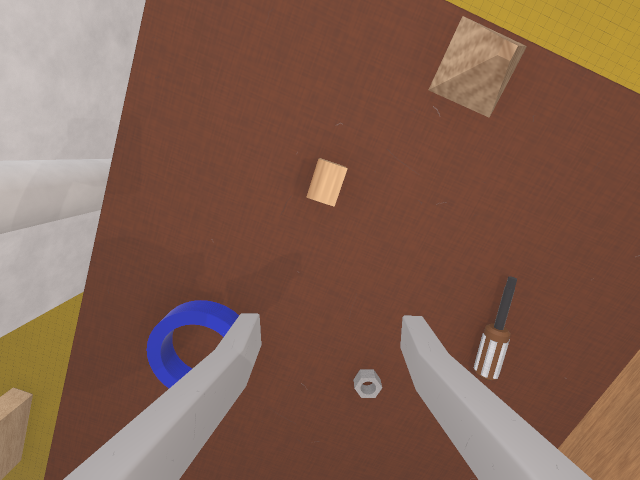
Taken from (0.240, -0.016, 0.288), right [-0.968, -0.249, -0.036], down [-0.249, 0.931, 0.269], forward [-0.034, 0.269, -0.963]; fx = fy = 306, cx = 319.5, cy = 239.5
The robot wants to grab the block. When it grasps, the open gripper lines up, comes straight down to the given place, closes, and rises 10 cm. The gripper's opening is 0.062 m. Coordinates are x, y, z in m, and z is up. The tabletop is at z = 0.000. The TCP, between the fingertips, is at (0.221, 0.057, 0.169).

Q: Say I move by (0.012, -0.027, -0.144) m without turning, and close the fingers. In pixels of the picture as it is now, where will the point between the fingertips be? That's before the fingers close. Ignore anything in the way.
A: (325, 209)

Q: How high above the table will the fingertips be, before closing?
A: 0.025 m

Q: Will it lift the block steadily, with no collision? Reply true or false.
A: false

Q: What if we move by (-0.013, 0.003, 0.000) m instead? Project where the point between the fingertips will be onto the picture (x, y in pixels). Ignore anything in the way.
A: (357, 343)

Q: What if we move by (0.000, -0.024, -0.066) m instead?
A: (340, 239)

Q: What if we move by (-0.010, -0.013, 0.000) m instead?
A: (360, 310)

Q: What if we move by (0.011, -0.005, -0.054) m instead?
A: (314, 269)

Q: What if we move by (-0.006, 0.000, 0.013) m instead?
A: (345, 353)

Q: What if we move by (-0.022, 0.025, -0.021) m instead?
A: (358, 359)

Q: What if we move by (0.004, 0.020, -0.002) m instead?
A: (310, 363)

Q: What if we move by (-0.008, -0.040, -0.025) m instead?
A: (367, 236)
